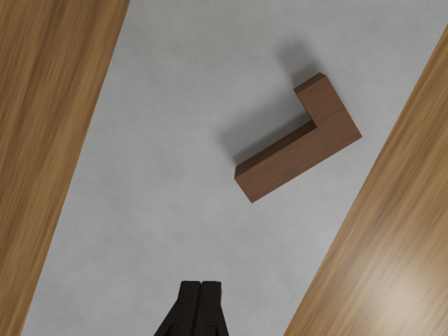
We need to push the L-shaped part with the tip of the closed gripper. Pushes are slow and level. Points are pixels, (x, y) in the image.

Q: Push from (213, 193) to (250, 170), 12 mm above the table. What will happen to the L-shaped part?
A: It slides along with almost no turn.
